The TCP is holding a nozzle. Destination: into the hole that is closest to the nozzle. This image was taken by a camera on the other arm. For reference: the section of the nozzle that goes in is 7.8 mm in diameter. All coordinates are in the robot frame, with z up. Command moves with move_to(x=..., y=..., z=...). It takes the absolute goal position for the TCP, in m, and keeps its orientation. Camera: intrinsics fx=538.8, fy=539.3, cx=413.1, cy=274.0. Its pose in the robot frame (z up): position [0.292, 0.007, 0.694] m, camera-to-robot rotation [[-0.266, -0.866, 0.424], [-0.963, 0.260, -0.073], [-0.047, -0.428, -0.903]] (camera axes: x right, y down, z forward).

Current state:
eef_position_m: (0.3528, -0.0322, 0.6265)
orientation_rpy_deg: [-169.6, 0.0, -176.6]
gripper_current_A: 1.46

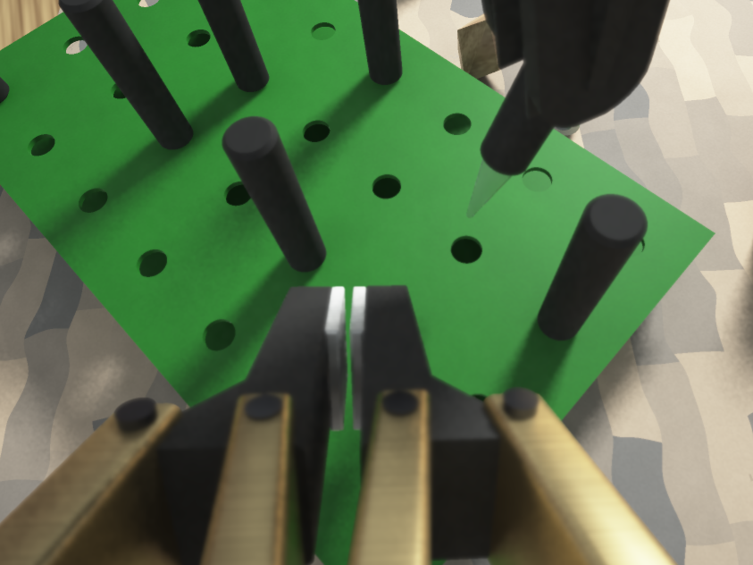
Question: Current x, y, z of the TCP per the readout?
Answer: (0.3528, -0.0322, 0.6265)
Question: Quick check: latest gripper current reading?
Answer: 1.46 A
